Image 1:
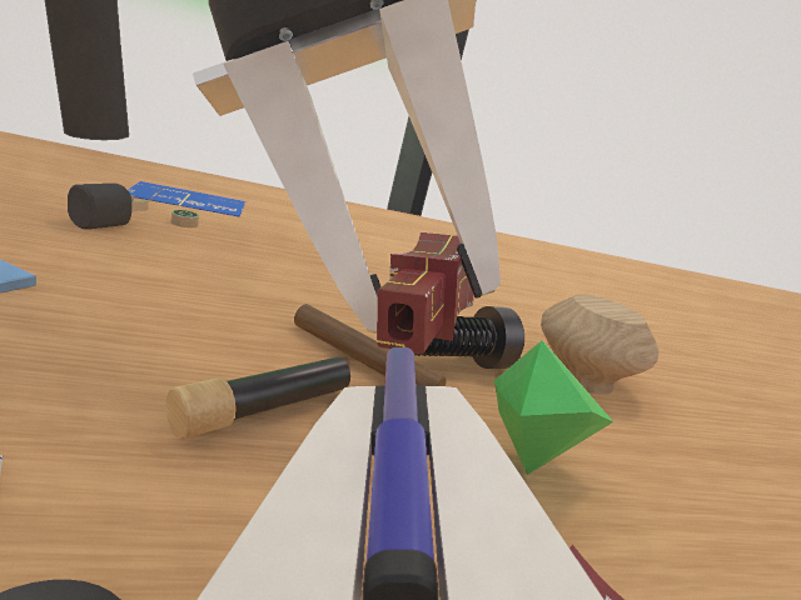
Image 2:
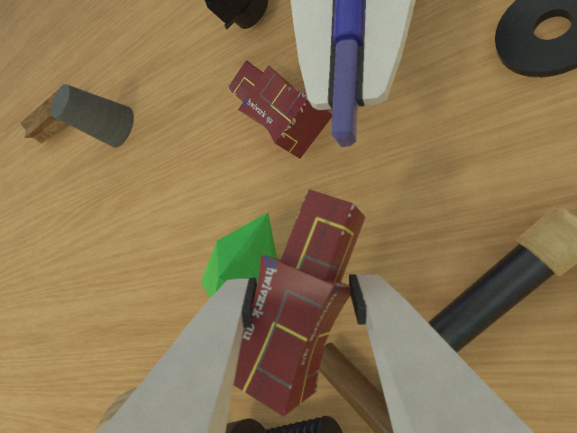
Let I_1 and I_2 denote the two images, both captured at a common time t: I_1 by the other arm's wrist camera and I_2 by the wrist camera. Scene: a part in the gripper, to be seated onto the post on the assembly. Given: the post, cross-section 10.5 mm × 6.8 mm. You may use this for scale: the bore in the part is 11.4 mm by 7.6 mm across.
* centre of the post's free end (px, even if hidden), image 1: (400, 363)
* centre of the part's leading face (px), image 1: (400, 322)
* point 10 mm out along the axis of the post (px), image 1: (400, 346)
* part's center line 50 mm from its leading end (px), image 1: (442, 274)
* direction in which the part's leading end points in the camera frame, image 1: [-0.31, 0.32, -0.89]
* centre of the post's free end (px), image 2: (343, 142)
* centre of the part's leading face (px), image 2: (338, 203)
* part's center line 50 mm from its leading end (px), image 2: (277, 361)
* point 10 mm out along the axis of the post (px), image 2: (342, 172)
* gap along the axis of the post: 20.4 mm
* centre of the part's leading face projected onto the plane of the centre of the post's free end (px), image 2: (341, 139)
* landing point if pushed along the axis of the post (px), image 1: (400, 353)
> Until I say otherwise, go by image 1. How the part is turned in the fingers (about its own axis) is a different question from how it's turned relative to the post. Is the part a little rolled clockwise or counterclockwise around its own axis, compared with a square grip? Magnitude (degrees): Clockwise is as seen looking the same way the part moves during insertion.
counterclockwise, 21 deg
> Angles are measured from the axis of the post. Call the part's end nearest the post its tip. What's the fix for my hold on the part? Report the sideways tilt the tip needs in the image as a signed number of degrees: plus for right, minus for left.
18°
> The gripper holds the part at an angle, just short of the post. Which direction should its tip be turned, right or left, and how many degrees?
Right, 18 degrees
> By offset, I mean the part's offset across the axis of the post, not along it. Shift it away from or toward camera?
Away
